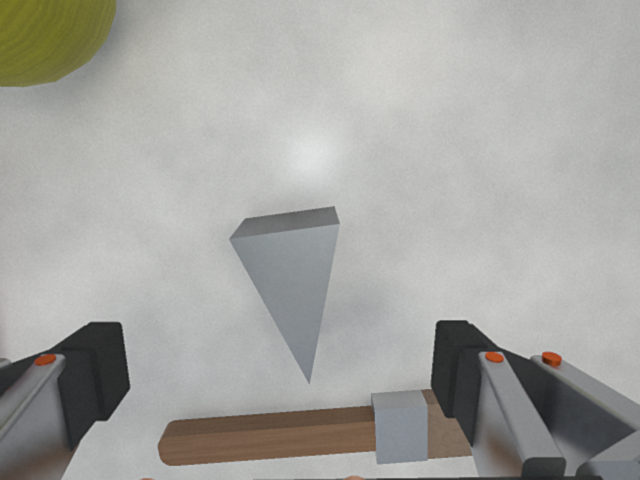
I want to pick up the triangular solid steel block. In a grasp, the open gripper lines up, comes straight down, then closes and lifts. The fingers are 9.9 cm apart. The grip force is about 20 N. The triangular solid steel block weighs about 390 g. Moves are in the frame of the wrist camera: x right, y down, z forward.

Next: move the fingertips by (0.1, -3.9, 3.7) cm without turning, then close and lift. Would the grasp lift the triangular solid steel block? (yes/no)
yes

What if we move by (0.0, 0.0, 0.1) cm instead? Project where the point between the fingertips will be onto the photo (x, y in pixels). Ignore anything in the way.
(281, 354)

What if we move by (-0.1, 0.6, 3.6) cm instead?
(286, 345)

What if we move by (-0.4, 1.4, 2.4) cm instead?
(276, 374)

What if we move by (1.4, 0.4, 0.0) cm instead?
(323, 368)

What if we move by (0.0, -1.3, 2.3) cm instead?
(285, 305)

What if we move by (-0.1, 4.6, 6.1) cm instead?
(291, 413)
